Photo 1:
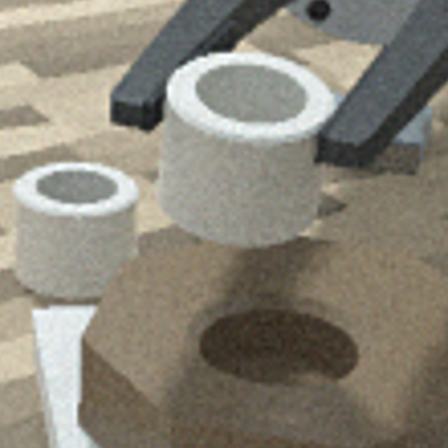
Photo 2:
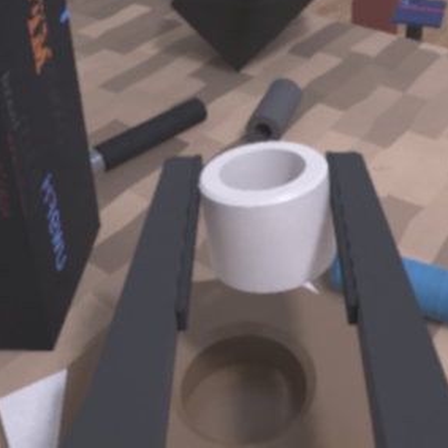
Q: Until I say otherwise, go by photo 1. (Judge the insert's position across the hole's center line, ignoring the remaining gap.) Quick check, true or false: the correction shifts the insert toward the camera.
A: False
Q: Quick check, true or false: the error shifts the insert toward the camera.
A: True
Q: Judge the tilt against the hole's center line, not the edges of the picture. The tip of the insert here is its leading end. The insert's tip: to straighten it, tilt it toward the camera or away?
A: Toward, by 9.8°.
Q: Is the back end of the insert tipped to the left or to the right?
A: right
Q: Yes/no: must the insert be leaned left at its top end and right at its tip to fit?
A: yes
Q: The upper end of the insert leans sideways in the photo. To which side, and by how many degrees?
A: Right, 3.2°
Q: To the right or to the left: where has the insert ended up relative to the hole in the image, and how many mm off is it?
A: To the left, 8.2 mm
